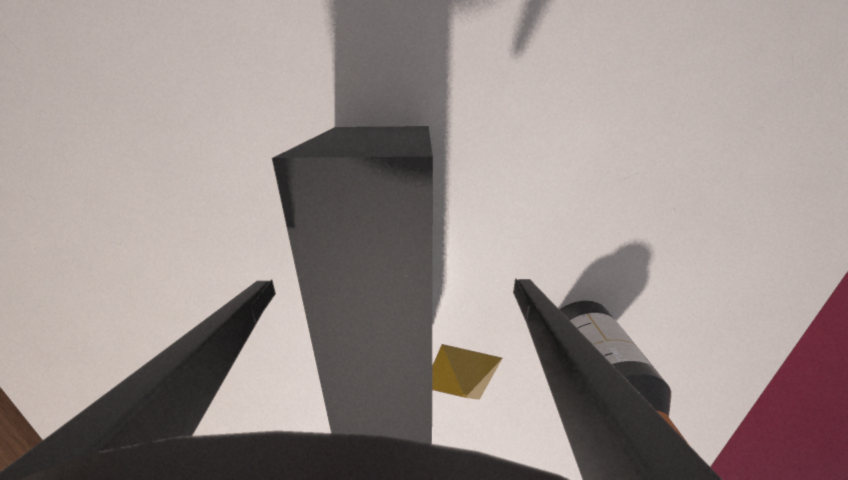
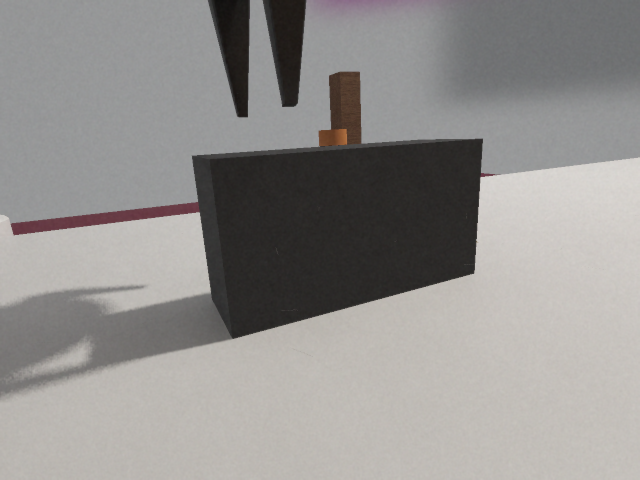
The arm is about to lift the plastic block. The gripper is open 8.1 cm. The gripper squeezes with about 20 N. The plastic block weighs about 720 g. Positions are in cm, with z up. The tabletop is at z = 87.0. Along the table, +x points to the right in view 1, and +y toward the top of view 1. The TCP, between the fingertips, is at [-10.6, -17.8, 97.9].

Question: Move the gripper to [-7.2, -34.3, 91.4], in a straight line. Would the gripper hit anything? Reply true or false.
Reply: true
